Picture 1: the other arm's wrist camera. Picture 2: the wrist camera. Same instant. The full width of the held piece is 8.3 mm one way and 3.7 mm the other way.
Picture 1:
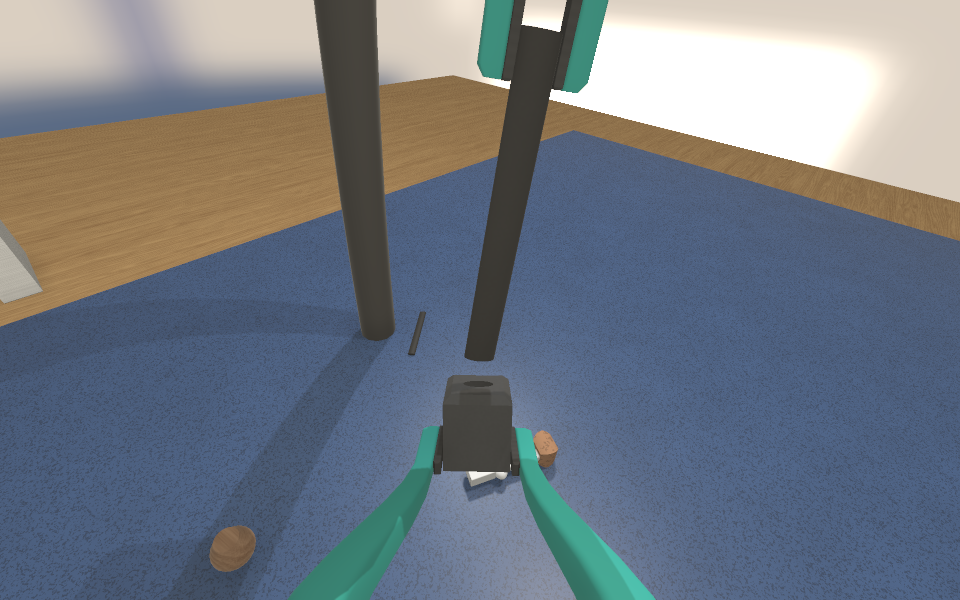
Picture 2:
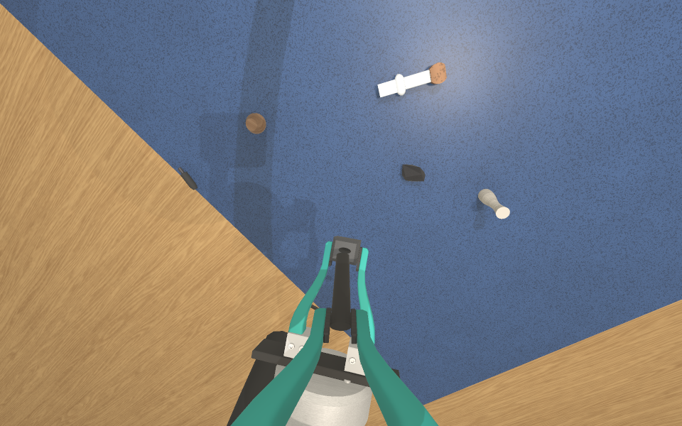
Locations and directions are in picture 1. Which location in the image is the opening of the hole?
[478, 383]
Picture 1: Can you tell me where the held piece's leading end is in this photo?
[479, 357]
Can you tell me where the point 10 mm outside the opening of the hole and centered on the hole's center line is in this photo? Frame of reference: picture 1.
[479, 350]
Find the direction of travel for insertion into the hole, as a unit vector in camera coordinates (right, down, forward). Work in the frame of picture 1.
[-0.02, 0.97, 0.23]
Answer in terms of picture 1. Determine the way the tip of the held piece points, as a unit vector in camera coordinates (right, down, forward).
[-0.15, 0.87, 0.47]
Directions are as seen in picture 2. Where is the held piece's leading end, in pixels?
[342, 255]
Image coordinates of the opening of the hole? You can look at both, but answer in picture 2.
[344, 250]
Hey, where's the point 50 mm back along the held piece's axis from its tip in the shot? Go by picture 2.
[341, 293]
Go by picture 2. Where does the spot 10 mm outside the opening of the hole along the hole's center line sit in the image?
[343, 251]
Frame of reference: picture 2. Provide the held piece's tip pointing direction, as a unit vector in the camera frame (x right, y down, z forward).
[0.02, -0.22, 0.97]
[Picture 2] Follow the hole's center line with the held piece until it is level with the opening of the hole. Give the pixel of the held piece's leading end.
[344, 254]
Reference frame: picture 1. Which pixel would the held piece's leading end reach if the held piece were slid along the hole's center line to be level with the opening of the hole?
[478, 387]
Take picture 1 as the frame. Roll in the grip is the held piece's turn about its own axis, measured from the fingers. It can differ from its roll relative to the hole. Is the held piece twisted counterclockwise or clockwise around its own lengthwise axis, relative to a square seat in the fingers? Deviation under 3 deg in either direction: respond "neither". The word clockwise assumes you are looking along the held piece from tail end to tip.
neither
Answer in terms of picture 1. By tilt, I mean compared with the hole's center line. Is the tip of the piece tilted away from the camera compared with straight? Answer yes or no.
yes
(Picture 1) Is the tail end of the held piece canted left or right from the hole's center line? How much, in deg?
right, 8 deg
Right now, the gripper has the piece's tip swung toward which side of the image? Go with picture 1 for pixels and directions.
Left
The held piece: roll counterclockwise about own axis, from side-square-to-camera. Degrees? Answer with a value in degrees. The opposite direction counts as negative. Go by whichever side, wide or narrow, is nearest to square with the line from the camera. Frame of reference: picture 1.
12
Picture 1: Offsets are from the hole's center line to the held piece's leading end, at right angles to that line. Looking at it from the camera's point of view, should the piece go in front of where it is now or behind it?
behind
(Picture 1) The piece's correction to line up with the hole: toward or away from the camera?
Away
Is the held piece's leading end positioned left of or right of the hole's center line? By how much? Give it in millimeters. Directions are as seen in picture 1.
right, 0.1 mm
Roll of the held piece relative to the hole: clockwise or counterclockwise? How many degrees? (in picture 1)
counterclockwise, 7 deg
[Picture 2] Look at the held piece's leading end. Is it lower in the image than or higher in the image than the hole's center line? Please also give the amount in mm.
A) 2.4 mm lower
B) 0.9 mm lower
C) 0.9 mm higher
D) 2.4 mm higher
A
